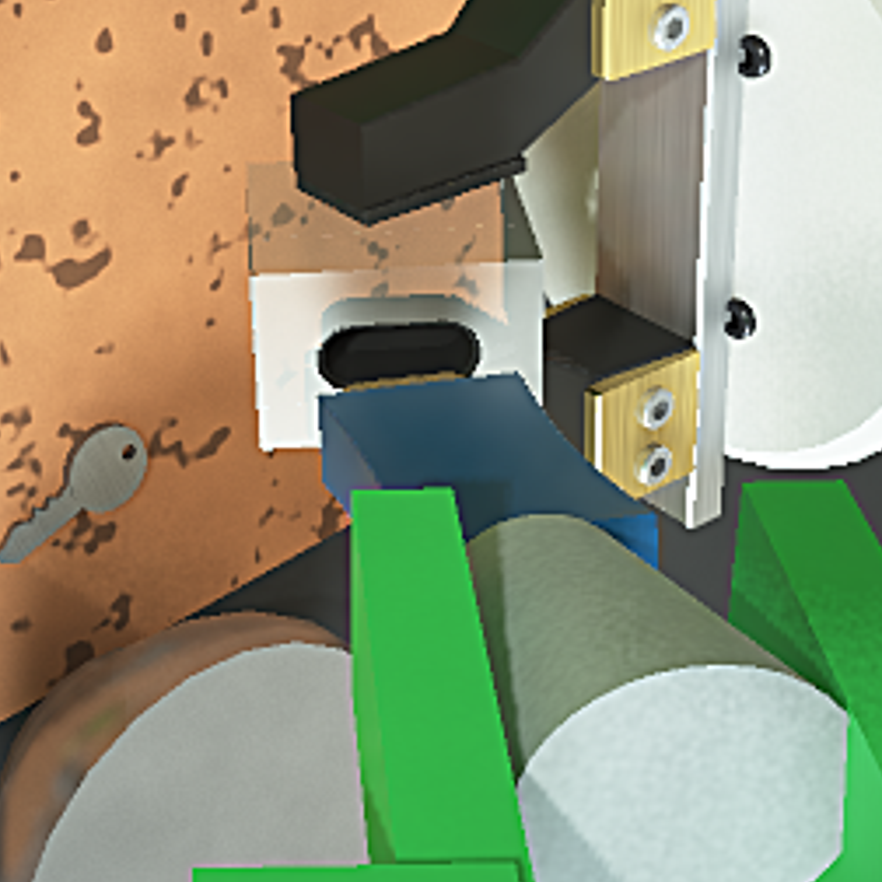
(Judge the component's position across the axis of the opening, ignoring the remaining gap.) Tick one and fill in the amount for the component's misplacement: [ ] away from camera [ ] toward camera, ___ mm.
Away from camera, 2 mm

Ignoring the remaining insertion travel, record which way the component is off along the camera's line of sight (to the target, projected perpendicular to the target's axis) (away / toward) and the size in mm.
Away, 2 mm

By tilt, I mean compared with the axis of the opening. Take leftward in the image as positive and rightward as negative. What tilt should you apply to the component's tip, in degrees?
-10°

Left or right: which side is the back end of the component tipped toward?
Right

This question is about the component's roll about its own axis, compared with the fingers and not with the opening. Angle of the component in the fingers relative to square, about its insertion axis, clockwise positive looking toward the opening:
-3°

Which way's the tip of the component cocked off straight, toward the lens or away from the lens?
Away

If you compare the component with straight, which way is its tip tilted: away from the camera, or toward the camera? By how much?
Away from the camera, 10 degrees

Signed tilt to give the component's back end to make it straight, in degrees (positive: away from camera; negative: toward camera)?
+10°
